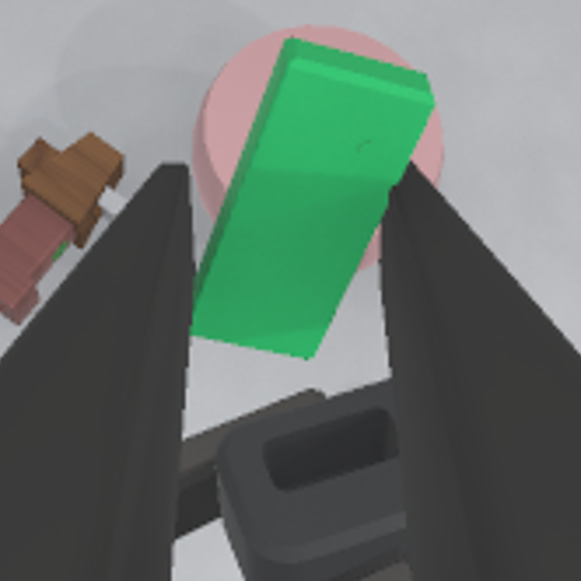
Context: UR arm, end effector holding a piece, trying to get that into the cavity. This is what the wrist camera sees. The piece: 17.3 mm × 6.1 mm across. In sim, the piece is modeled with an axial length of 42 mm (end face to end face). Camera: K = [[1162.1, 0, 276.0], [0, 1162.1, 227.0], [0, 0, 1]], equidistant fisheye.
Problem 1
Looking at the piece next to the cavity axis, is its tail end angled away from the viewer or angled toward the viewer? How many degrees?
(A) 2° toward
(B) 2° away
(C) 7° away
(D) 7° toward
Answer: C
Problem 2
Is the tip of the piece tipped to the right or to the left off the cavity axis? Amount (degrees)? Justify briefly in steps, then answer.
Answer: Tip at (247, 335)
30 mm back along its center line: (324, 154)
If it were straight, that would be at (237, 163)
The difference has a component of 87.0 px to the right
At about 8.84 px/mm, that's 87.0 / 8.84 = 9.8 mm
Its tail end leans asin(9.8 / 30) = 19° that way, so its tip points to the left
Answer: Left, 19°
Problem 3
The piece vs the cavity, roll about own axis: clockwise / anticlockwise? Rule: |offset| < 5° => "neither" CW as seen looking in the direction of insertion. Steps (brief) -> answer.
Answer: Across its tip, its midline runs from (187, 323) to (305, 347)
Matched to the cavity, that would run from (189, 337) to (301, 333)
So it's rolled about 18° clockwise
Answer: Clockwise
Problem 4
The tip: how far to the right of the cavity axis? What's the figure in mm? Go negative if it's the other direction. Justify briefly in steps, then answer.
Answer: Tip at (247, 335), cavity at (333, 448)
Gap along the axis ≈ 28.9 mm
Pushed straight in, it lands at (254, 458)
Its miss has a component of 79.1 px to the left
Scale that way ≈ 6.68 px/mm
Offset = 79.1 / 6.68 = 11.8 mm
Answer: -11.8
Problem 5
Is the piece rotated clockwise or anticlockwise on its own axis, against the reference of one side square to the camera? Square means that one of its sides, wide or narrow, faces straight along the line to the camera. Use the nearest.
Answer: Anticlockwise
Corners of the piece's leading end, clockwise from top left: (187, 310), (304, 334), (307, 361), (186, 336)
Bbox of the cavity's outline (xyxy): [255, 403, 410, 495]
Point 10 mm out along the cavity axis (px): (334, 409)
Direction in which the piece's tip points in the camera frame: [-0.31, 0.75, 0.58]
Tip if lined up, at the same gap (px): (337, 324)
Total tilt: 20°
